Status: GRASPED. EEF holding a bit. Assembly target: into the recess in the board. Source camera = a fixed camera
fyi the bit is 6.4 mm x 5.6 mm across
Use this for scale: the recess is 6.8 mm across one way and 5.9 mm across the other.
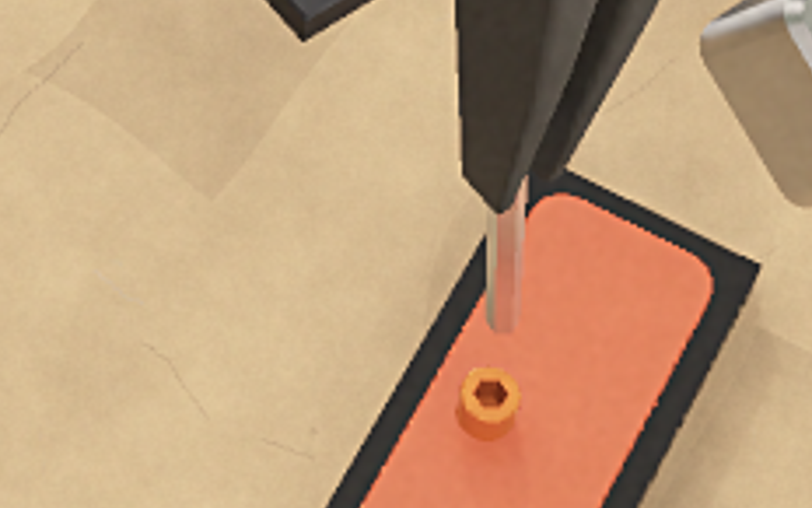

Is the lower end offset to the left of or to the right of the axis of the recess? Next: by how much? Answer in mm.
left, 1.3 mm
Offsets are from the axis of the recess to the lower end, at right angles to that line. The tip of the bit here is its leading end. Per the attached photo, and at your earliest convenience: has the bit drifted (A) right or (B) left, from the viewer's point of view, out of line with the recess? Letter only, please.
B
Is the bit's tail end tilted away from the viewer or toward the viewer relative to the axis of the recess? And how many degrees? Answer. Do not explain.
toward, 6°
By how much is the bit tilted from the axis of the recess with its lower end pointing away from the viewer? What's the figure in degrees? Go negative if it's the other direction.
6
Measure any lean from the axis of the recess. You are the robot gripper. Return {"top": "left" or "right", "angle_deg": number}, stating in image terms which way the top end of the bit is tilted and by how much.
{"top": "left", "angle_deg": 5}
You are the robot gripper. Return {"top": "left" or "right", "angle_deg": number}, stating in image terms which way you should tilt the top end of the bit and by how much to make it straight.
{"top": "right", "angle_deg": 5}
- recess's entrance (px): (490, 393)
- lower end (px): (502, 320)
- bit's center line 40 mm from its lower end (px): (505, 228)
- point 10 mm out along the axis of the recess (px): (497, 369)
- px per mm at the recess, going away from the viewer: 4.7
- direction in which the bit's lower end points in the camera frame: [0.09, 0.51, 0.85]
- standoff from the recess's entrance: 27.5 mm
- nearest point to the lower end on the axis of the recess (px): (508, 326)
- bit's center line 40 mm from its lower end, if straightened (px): (530, 213)
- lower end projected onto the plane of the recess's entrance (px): (485, 387)
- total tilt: 8°
